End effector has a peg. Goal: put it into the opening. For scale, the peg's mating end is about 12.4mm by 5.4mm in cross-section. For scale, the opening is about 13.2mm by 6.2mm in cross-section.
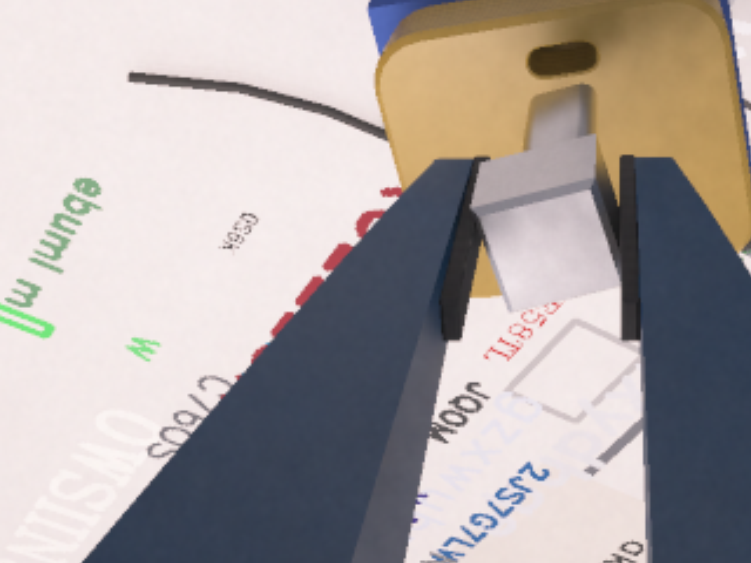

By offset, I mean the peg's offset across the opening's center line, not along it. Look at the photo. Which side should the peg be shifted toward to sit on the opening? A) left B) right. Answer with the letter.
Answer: A
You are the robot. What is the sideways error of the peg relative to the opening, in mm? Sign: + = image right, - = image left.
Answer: +1 mm
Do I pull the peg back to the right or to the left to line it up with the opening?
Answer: left
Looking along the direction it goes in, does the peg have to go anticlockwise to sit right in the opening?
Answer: No
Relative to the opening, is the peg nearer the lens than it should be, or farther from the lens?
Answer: Farther
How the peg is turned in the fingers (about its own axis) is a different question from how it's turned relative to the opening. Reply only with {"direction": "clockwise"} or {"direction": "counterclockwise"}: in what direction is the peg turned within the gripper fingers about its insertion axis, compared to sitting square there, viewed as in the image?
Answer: {"direction": "counterclockwise"}
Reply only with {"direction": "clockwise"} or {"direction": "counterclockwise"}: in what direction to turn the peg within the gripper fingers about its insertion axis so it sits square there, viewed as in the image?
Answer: {"direction": "clockwise"}
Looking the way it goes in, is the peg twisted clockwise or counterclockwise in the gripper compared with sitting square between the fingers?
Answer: It's twisted counterclockwise in the gripper.
